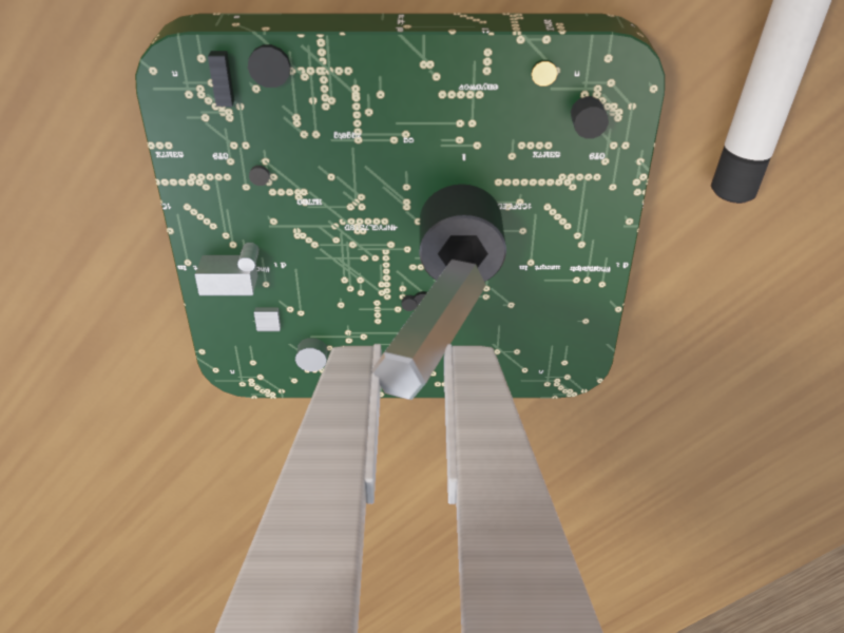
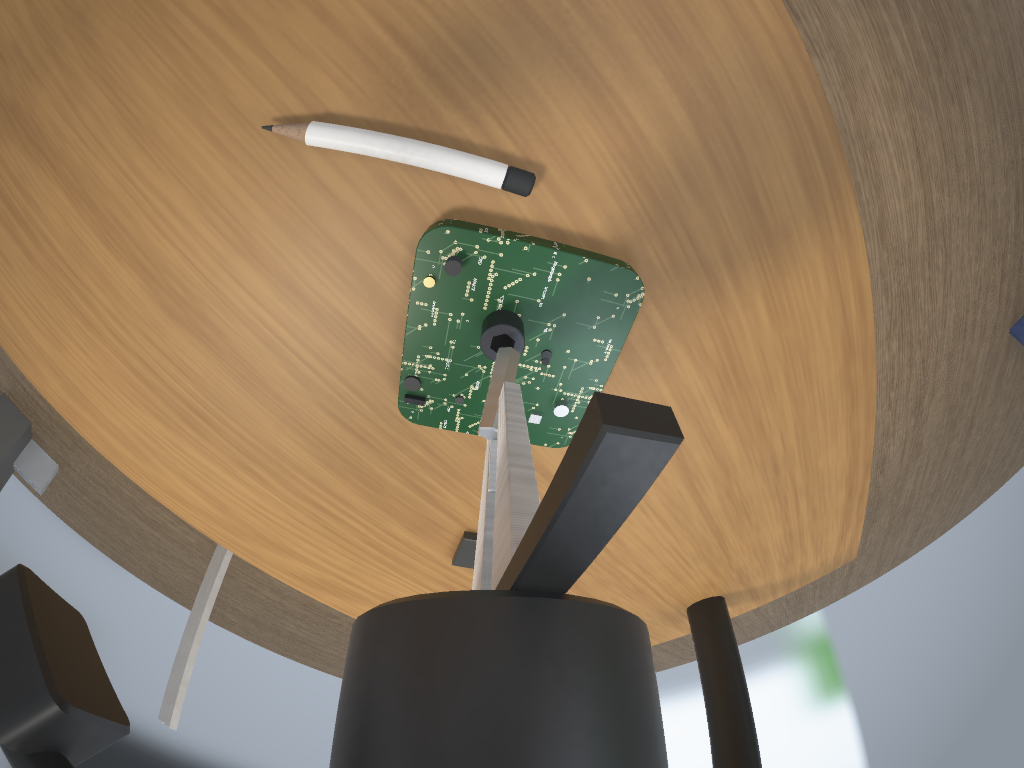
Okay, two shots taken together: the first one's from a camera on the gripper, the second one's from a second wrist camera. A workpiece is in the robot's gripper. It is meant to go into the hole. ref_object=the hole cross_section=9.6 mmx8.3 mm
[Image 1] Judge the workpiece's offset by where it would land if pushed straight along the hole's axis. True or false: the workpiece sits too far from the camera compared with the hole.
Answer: True
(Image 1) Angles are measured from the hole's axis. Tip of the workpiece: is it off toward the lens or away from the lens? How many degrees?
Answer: Away from the lens, 8.0°
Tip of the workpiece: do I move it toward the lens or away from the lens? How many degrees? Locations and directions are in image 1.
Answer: Toward the lens, 8.0°
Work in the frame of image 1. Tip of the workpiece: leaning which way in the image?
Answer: Right
